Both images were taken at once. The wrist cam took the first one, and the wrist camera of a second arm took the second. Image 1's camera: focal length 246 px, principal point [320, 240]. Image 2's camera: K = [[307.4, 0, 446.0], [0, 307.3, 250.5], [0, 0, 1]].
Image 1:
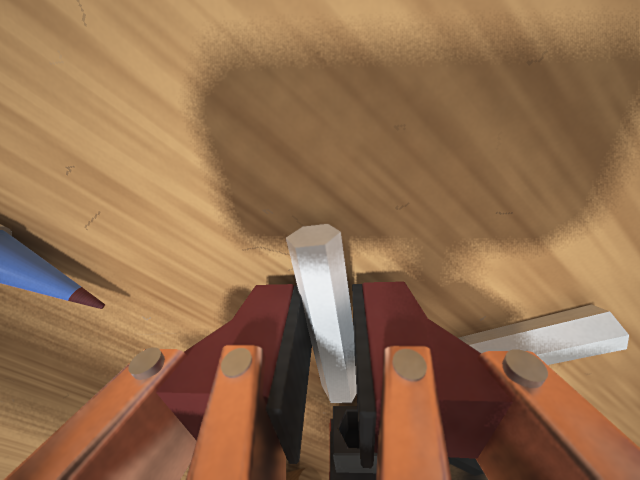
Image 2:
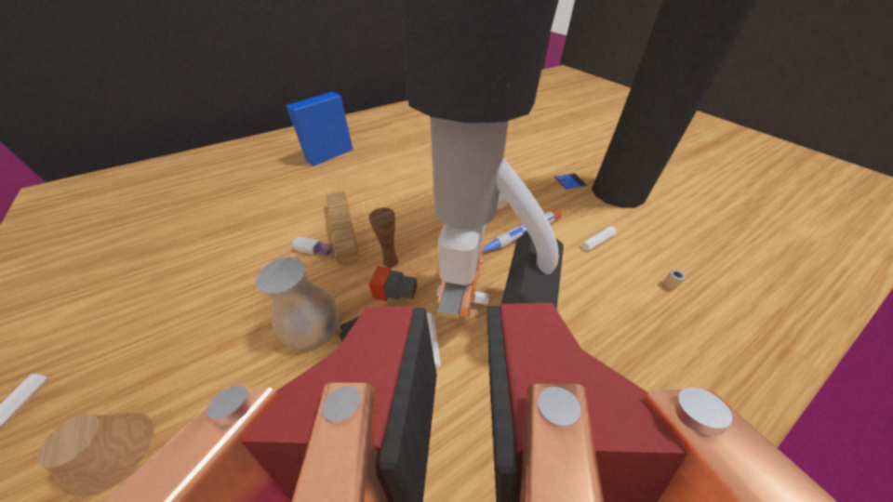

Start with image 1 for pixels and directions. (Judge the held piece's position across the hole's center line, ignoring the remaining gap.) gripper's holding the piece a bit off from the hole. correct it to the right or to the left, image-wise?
to the right

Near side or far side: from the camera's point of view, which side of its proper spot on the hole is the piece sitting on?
Far side

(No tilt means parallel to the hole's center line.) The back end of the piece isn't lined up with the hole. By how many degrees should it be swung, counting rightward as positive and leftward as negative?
+3°

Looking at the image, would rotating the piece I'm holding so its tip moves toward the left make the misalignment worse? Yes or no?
No

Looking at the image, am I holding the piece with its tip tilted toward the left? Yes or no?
No

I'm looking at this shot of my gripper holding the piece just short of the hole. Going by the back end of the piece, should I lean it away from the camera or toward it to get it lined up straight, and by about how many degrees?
Toward the camera, 4°

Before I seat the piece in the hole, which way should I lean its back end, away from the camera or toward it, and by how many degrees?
Toward the camera, by 4 degrees.

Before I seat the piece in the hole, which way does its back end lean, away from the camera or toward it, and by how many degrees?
Away from the camera, by 4 degrees.
